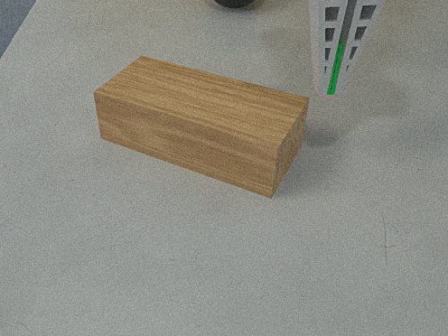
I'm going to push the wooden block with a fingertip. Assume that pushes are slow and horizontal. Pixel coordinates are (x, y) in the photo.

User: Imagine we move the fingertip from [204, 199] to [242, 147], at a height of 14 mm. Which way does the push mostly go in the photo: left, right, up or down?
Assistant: up

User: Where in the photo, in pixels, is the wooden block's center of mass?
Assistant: [199, 119]

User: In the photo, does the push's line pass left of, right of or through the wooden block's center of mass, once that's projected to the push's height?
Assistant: Right of it

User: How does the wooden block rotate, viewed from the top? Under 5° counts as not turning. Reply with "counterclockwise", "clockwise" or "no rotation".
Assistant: counterclockwise
